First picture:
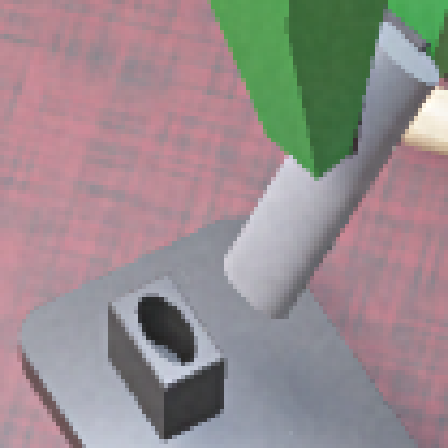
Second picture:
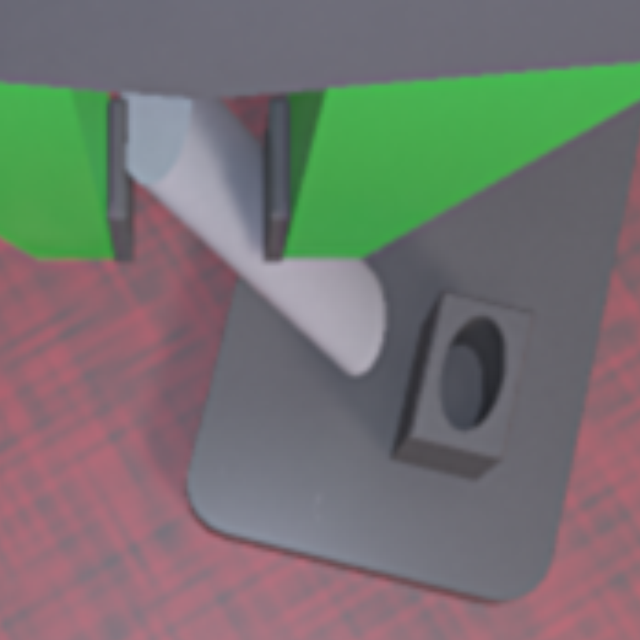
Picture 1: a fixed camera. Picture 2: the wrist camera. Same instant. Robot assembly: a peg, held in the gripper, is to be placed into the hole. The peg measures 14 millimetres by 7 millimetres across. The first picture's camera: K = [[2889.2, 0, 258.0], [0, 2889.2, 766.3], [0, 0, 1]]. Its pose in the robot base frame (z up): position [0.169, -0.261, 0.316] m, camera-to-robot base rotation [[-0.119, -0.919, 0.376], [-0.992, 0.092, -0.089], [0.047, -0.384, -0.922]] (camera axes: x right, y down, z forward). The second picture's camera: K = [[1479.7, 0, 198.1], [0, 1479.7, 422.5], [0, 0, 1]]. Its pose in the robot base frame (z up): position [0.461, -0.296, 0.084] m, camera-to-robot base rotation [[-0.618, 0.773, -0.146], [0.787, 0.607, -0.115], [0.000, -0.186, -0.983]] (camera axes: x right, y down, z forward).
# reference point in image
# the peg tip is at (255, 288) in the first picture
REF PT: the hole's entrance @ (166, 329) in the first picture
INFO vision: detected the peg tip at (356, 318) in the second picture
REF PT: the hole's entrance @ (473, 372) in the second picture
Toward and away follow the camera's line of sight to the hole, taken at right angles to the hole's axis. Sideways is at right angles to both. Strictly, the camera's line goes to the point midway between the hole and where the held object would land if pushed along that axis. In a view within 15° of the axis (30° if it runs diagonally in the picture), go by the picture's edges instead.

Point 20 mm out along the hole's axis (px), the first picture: (169, 262)
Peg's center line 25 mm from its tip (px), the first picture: (322, 182)
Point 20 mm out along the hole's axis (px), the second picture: (507, 331)
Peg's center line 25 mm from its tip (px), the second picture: (276, 236)
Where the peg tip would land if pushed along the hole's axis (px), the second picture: (353, 325)
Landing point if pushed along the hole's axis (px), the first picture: (254, 300)

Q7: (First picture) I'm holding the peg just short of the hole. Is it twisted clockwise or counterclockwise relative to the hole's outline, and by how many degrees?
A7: Counterclockwise, 14 degrees.

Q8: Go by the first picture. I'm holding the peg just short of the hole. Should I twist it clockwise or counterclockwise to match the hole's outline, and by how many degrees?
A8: Clockwise, 14 degrees.

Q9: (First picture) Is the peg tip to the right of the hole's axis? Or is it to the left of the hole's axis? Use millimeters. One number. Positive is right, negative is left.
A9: 14

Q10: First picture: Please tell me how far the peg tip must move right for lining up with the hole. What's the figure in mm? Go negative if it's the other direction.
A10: -14

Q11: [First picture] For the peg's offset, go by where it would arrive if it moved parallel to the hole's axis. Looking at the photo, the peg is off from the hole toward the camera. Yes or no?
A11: No

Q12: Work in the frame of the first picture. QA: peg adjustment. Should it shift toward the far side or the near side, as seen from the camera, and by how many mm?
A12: Near side, 7 mm

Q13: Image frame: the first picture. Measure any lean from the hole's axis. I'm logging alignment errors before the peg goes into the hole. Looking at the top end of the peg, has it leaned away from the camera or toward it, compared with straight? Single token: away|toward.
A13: away

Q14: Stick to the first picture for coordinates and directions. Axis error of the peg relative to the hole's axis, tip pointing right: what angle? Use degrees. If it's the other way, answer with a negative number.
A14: -21
